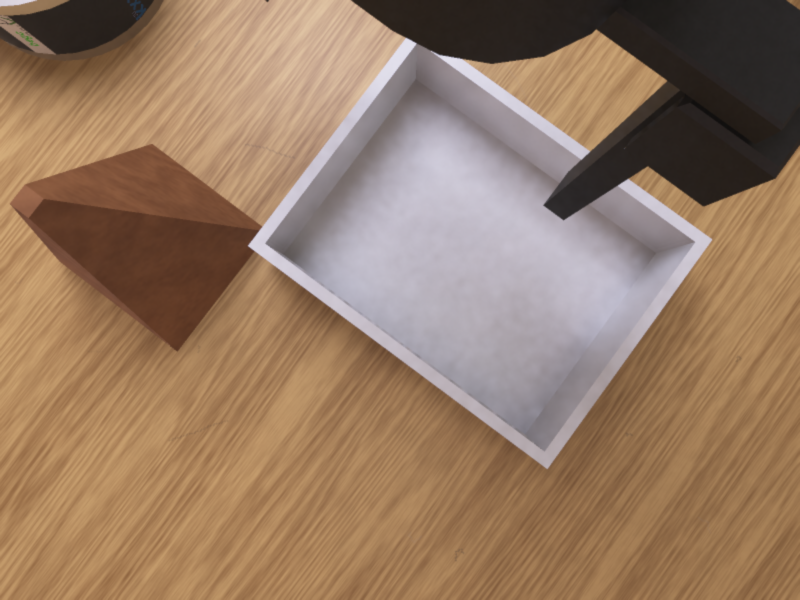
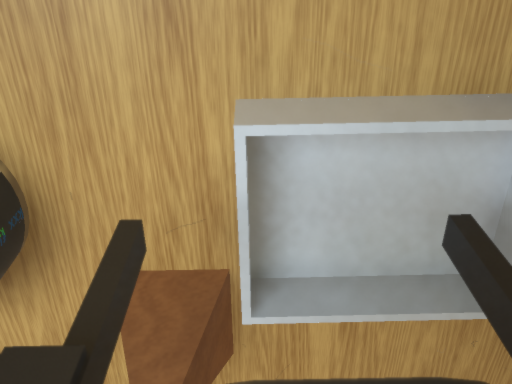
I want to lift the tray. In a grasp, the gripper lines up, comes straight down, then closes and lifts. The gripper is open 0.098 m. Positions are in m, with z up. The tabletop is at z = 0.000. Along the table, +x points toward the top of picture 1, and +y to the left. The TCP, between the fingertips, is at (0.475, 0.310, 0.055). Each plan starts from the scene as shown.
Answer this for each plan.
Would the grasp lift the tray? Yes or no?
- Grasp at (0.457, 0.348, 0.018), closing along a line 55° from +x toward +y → Yes
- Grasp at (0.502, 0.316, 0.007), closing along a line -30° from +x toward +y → No
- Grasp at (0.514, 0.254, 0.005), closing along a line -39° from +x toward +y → Yes
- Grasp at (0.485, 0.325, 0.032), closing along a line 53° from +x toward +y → No
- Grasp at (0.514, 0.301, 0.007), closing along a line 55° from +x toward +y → No
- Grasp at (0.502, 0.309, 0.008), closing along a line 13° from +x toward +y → Yes
